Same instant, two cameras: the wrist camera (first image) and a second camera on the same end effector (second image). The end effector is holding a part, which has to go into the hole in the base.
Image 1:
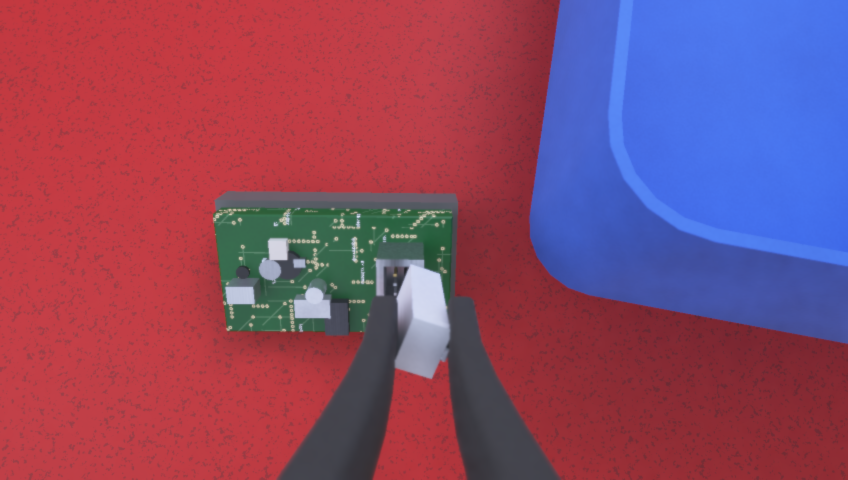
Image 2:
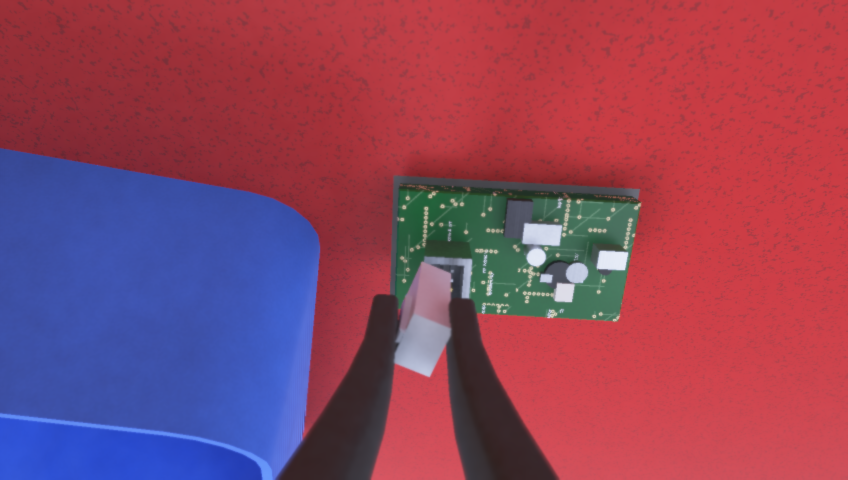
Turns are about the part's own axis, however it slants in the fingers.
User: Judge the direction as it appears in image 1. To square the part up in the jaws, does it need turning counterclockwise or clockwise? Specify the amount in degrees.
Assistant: 20° counterclockwise
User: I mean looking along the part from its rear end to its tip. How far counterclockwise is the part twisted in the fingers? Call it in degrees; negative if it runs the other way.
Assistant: -20
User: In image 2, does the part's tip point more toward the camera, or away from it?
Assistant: away
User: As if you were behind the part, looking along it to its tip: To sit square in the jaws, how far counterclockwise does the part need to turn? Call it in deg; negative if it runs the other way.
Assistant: 20
